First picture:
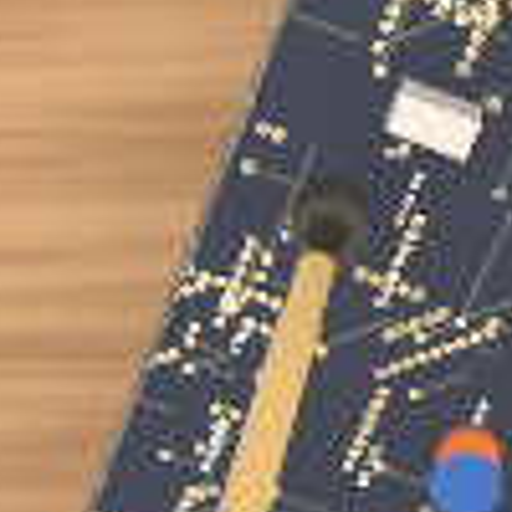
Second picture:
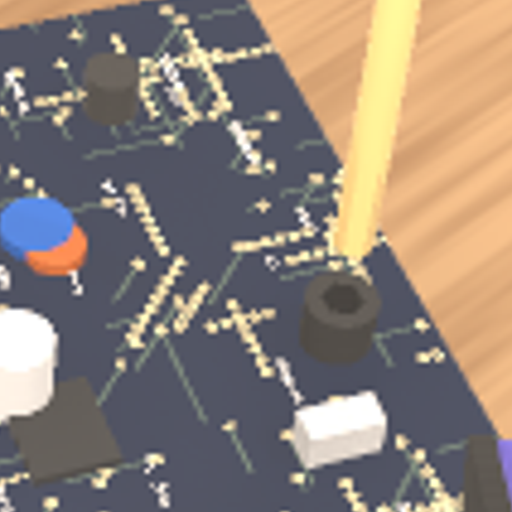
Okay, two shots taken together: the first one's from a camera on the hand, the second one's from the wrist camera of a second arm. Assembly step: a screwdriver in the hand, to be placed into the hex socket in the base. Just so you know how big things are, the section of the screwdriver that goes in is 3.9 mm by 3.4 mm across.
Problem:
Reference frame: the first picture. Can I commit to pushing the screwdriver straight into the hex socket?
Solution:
No. Tilt the screwdriver's tail end 6° right and 6° towards the camera, pivoting on its tip. Turn it 5° clockwise, as seen from its tail end. Move the screwdriver 0.9 mm right and 0.8 mm towards the camera. Then slide it straight in.
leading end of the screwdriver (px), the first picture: (315, 268)
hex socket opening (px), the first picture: (328, 234)
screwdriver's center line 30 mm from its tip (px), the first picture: (261, 449)
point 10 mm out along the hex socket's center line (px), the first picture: (324, 279)
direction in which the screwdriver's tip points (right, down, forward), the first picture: [0.20, -0.67, 0.72]
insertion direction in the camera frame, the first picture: [0.09, -0.60, 0.79]
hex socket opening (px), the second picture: (342, 299)
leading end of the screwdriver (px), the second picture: (352, 248)
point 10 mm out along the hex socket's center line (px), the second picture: (356, 228)
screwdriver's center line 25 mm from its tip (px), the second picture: (393, 26)
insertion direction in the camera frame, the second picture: [-0.05, 0.62, 0.79]
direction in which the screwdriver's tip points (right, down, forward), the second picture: [-0.07, 0.72, 0.69]
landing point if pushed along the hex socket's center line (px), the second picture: (344, 289)
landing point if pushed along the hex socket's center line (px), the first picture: (318, 241)
